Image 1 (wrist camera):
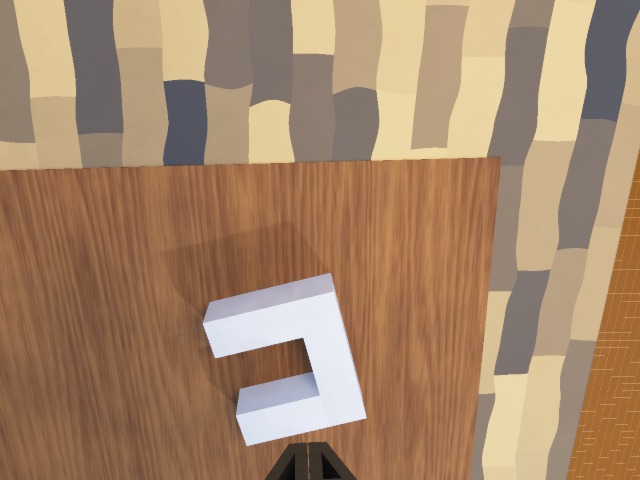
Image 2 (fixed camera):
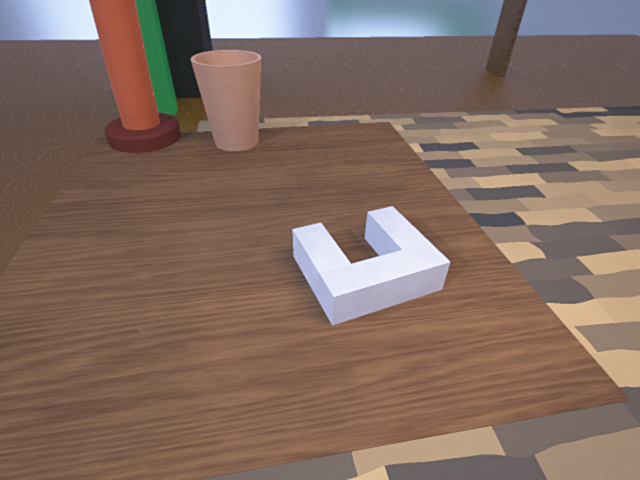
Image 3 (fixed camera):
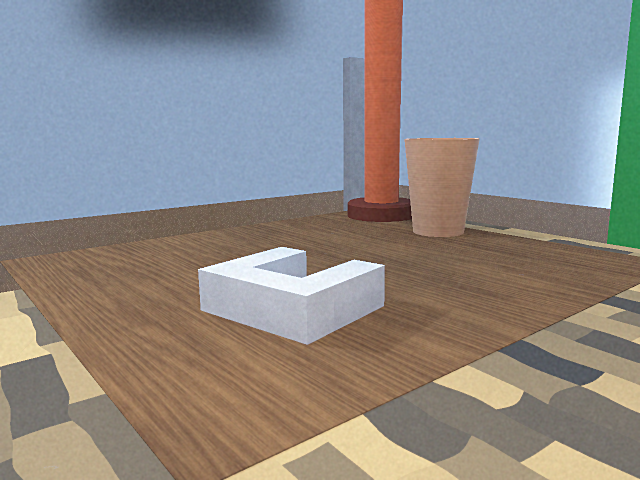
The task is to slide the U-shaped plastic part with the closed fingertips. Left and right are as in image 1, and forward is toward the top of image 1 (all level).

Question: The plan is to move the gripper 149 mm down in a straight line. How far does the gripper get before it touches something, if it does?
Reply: All the way
